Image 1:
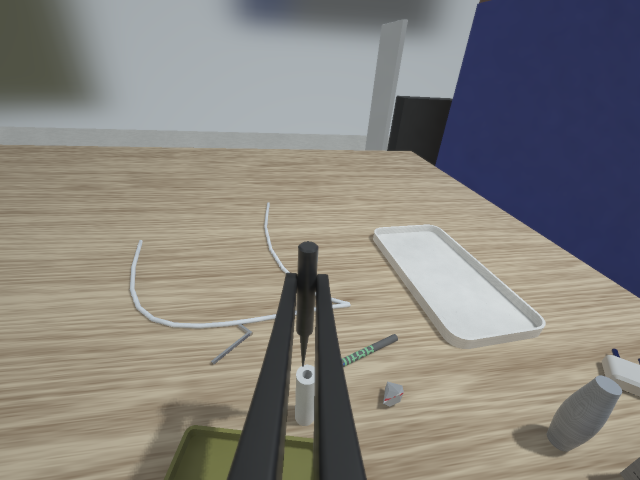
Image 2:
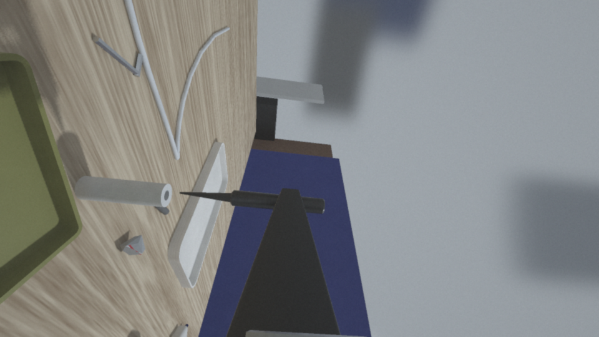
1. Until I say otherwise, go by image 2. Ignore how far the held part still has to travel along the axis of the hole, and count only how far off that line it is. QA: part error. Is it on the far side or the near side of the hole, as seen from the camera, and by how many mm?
Near side, 2 mm
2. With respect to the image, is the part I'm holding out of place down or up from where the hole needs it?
up
